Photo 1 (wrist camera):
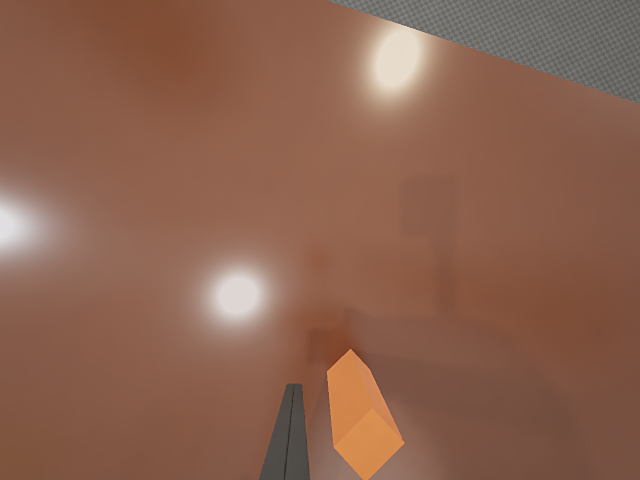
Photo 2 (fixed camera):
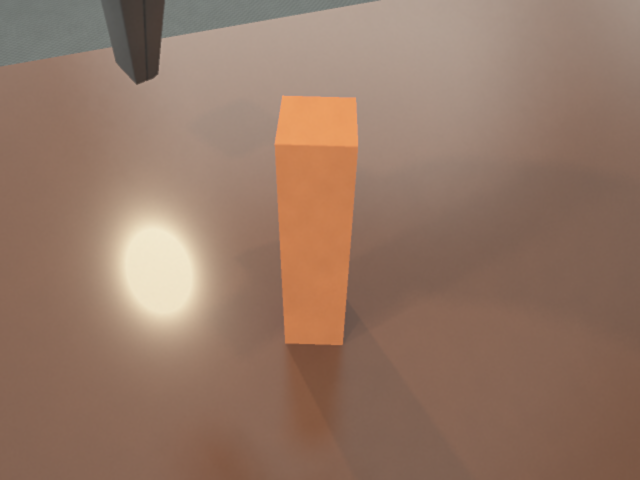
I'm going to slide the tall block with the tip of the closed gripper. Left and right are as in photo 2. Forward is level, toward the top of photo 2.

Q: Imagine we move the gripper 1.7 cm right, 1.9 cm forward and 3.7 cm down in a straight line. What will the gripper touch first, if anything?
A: Nothing
